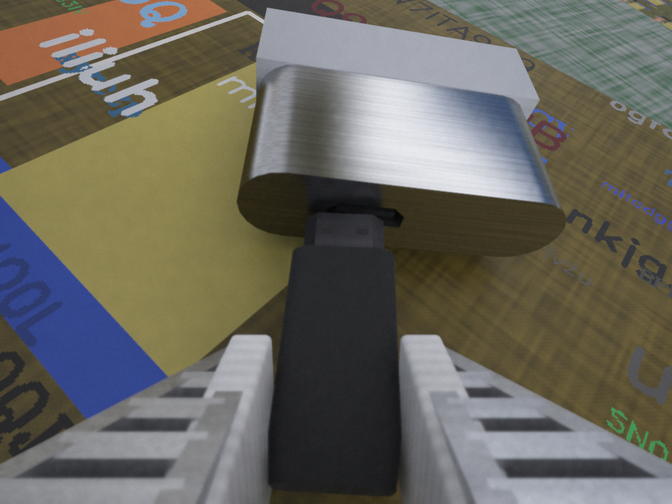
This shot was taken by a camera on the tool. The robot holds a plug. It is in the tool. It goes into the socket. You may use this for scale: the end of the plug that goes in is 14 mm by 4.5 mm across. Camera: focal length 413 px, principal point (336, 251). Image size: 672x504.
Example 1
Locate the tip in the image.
(345, 220)

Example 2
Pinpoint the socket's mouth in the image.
(365, 215)

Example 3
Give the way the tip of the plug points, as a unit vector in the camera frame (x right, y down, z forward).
[0.05, -0.81, 0.58]

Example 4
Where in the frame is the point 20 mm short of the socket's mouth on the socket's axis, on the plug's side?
(369, 311)

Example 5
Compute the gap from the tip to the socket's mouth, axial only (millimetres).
2

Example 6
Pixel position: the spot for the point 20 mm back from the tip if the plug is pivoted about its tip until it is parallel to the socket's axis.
(345, 320)

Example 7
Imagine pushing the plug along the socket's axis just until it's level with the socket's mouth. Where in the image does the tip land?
(344, 213)

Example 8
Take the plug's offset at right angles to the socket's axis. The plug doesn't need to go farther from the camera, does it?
Yes, it does.

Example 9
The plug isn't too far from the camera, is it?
No, it isn't.

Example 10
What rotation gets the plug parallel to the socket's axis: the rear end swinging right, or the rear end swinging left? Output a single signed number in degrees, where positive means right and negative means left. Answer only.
2.4

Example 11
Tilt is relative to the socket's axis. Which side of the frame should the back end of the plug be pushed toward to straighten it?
Right

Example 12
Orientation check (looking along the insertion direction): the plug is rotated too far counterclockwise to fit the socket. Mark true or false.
True

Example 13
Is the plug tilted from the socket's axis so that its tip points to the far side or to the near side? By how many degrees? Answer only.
0.5° to the far side
